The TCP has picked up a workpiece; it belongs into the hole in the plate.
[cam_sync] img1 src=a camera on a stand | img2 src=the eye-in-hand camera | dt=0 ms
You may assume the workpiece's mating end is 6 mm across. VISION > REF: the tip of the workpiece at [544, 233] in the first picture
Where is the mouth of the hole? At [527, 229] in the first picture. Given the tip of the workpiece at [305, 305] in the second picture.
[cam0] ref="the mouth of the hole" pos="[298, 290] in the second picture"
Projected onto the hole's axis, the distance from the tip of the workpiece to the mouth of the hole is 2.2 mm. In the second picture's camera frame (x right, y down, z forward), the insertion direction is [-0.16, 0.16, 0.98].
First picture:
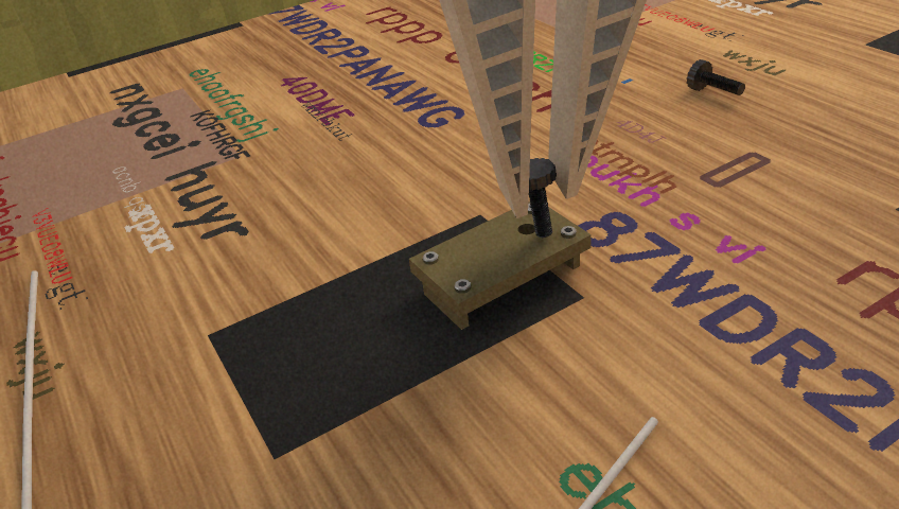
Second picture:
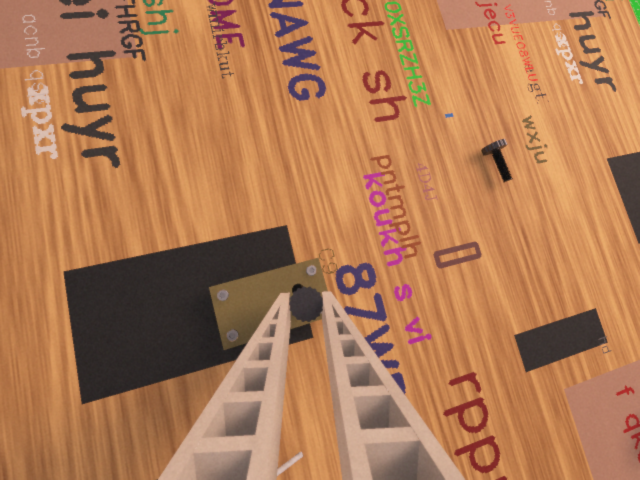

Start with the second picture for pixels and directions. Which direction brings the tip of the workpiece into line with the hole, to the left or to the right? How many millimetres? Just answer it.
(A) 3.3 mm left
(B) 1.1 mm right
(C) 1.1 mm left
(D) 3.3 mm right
A
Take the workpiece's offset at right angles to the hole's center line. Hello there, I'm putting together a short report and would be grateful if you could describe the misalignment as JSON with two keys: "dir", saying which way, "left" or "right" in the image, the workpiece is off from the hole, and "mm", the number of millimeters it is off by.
{"dir": "right", "mm": 3.3}
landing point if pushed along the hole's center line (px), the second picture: [304, 305]
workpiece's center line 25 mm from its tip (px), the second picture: [306, 304]
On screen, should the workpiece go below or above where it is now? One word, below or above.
above
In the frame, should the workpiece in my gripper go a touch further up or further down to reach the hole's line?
up
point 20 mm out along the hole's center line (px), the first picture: [524, 181]
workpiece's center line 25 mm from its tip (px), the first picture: [533, 169]
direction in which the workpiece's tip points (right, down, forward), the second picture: [-0.07, 0.25, 0.97]
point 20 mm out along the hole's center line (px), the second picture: [302, 290]
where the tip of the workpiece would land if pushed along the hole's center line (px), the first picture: [544, 238]
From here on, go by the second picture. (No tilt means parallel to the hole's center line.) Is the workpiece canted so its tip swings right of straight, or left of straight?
Right
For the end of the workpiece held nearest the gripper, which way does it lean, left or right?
left
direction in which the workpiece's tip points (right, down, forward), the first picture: [0.21, 0.81, 0.54]
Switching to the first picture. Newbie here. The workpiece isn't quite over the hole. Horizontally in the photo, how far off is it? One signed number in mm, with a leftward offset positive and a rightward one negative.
-5.9 mm
